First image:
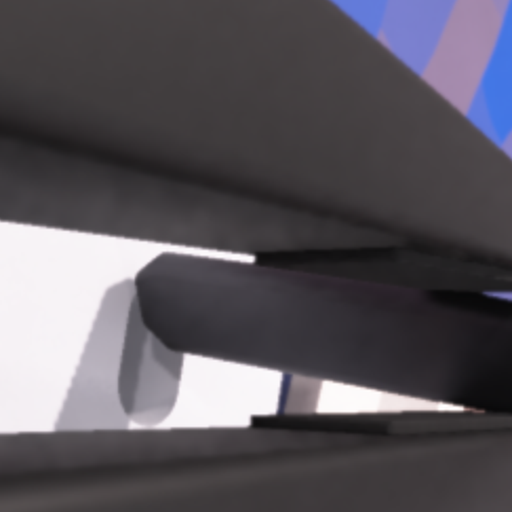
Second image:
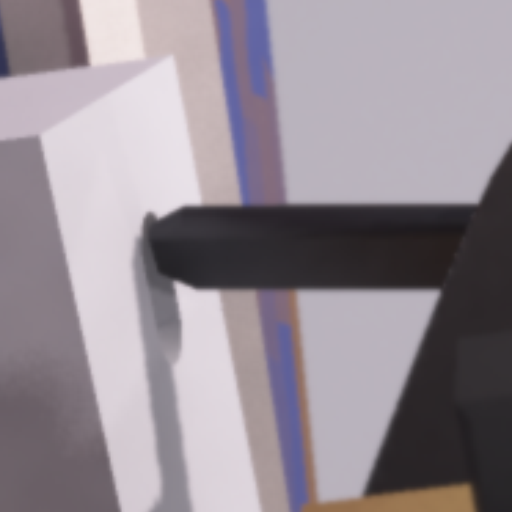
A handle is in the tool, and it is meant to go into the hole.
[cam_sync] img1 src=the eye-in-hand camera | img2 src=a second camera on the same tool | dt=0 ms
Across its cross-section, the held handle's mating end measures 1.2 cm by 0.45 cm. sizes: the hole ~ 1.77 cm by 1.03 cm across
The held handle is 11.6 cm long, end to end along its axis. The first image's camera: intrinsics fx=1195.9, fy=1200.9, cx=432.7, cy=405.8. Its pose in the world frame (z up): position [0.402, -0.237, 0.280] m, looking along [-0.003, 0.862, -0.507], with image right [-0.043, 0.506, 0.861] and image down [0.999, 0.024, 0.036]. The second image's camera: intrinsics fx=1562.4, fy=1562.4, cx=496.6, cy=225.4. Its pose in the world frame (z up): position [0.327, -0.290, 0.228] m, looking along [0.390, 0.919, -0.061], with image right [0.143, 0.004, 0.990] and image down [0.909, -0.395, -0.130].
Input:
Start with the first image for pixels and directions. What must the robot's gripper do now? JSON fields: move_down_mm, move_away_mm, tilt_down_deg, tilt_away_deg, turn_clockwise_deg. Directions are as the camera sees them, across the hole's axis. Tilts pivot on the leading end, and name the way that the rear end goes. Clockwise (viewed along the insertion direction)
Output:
{"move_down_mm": 6.4, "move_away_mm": 2.5, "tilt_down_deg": -7, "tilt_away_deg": 2, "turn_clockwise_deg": 34}

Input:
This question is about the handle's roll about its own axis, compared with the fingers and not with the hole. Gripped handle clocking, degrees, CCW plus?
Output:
+23.0°

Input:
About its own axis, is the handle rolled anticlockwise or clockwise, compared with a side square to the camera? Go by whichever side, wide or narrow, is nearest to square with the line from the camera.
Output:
anticlockwise
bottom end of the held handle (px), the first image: (147, 298)
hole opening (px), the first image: (154, 352)
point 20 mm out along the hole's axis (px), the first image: (288, 355)
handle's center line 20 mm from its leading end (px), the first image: (278, 319)
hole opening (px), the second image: (162, 288)
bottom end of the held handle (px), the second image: (155, 248)
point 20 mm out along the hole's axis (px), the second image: (336, 265)
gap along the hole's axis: 1.3 mm
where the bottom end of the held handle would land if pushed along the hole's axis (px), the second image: (143, 249)
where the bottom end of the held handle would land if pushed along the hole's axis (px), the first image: (138, 298)
